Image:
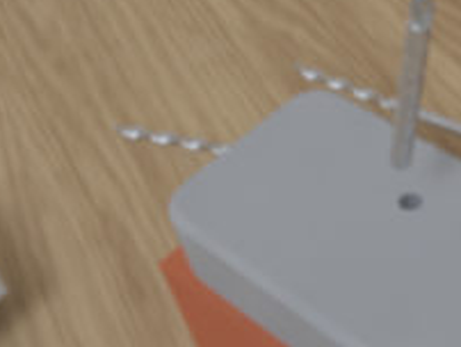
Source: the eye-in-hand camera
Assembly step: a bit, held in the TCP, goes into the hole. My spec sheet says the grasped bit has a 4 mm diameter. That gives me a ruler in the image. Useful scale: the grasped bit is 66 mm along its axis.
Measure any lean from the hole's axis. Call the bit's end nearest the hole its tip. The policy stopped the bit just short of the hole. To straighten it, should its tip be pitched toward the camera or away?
Its tip should be pitched away from the camera.
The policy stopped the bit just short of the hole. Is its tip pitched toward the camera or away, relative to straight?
Its tip is pitched toward the camera.
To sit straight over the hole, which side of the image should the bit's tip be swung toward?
Right
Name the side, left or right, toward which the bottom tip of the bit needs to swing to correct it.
right
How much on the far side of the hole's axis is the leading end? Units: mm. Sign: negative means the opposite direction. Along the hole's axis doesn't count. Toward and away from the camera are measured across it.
-3.2
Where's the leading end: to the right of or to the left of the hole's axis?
left
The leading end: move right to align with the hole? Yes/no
yes
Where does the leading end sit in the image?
(399, 163)
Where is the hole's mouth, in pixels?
(410, 199)
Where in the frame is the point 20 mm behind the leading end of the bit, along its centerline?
(412, 72)
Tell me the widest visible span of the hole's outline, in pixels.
23 px
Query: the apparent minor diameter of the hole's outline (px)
18 px
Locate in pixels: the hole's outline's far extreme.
(409, 191)
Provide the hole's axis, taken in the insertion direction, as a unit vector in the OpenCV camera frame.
[0.04, 0.70, 0.71]
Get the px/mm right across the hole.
5.3
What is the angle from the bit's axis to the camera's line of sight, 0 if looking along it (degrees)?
48 degrees
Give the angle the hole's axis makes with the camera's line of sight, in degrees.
41 degrees
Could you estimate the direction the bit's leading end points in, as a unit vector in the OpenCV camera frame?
[-0.14, 0.75, 0.64]
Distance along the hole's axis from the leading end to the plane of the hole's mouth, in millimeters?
13.7 mm
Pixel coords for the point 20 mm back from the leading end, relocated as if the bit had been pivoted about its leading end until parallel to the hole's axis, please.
(389, 78)
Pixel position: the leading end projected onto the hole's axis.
(405, 150)
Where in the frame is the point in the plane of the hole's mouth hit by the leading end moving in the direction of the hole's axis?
(405, 213)
